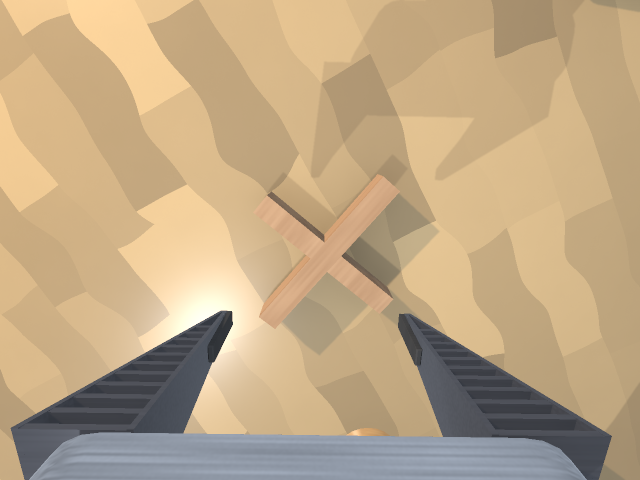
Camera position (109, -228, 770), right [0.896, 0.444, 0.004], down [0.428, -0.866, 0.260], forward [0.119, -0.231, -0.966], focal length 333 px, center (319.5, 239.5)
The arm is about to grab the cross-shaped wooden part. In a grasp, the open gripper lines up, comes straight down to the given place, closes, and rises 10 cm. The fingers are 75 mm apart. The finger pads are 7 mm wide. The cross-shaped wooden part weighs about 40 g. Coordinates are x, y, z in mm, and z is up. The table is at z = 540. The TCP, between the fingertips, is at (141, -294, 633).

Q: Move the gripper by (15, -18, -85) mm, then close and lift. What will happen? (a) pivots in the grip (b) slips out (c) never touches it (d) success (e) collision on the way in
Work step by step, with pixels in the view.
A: Open fingertips: (272, 289) and (376, 291)
Their height above the table: 9 mm
Way in: a finger hits the cross-shaped wooden part at (380, 302).
Answer: e

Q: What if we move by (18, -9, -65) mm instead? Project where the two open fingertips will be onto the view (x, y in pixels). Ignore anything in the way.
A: (277, 291) and (391, 293)

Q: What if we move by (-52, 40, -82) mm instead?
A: (213, 173) and (330, 176)

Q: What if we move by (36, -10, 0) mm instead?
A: (295, 365) and (453, 368)

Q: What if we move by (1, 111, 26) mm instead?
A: (355, 60) and (602, 66)
